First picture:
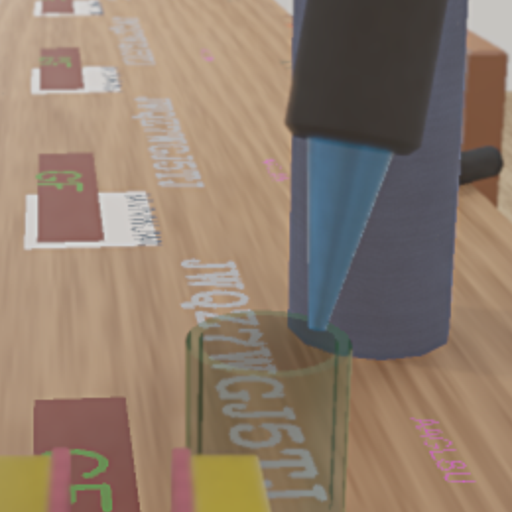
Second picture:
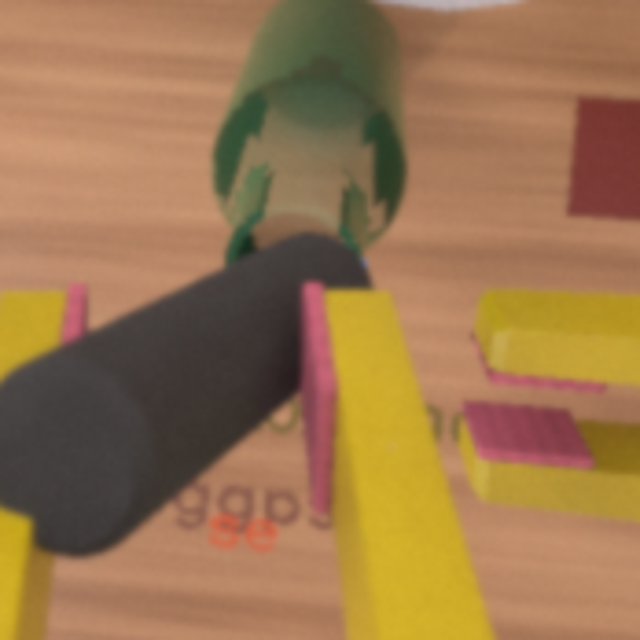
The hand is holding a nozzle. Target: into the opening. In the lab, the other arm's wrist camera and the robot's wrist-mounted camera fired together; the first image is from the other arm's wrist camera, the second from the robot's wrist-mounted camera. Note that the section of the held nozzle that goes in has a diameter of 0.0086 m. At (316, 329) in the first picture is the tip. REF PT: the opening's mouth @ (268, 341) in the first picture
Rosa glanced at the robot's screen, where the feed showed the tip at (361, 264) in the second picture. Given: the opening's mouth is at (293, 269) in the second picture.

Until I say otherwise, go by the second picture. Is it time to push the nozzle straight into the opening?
No. Swing the nozzle's back end 15 degrees to the right and 12 degrees away from the viewer, pivoting on its tip. Move the nozzle 8 mm to the left and 4 mm away from the viewer. Then push it straight in.
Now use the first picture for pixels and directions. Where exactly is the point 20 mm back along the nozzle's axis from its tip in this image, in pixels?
(352, 131)
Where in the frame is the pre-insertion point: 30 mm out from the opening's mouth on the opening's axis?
(274, 64)
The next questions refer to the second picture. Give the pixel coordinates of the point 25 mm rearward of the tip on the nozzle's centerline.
(297, 305)
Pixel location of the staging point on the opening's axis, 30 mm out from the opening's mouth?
(275, 385)
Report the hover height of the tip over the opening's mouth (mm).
5 mm
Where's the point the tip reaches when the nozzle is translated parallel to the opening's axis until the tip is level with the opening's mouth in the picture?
(361, 249)
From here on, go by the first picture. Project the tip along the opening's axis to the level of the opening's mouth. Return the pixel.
(314, 374)
